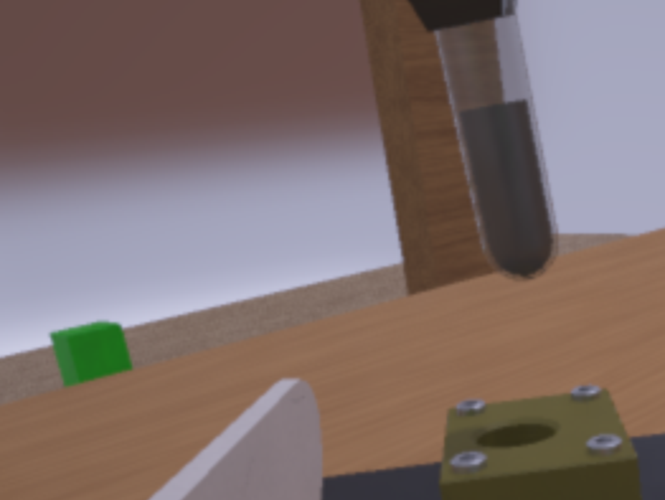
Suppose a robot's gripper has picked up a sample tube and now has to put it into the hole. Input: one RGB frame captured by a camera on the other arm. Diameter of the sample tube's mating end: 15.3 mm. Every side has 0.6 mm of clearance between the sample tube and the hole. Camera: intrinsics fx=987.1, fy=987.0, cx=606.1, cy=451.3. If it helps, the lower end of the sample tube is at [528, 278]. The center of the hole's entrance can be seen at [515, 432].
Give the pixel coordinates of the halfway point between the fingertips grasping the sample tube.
[475, 22]
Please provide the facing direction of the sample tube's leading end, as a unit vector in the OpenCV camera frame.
[0.17, 0.92, 0.36]
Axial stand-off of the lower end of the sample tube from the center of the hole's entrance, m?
0.030 m
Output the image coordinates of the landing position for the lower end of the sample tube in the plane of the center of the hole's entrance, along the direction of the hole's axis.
[545, 417]
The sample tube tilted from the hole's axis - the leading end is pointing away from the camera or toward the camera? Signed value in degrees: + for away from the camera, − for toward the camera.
1
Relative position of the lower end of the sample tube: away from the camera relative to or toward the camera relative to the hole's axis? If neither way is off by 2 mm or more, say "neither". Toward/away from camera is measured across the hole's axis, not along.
away
